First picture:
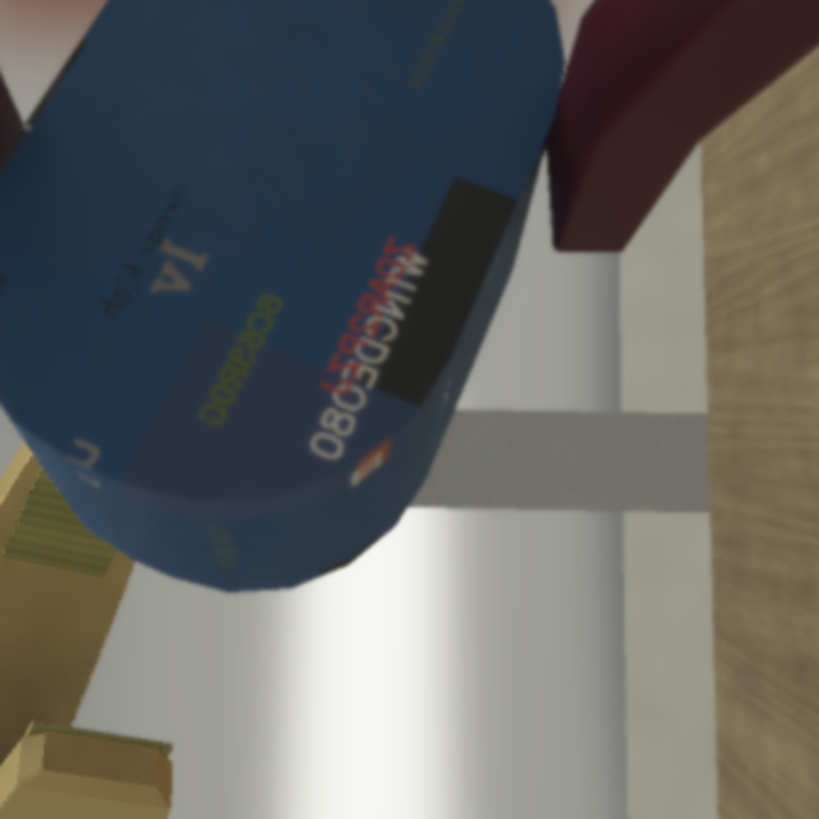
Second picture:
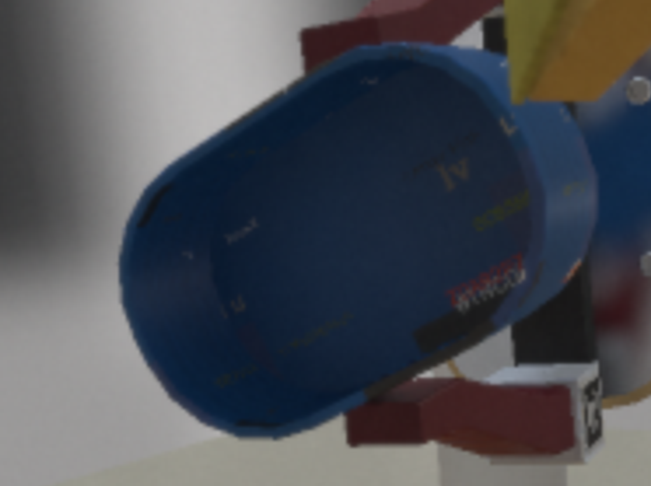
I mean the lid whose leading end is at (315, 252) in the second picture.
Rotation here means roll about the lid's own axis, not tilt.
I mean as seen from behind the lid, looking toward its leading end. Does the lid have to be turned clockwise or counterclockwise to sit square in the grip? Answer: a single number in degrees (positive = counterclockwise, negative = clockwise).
+23

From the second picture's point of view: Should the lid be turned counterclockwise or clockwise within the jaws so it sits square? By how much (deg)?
clockwise, 23°

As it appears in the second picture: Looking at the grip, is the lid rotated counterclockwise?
yes

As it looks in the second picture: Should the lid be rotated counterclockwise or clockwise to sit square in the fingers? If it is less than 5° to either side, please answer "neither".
clockwise
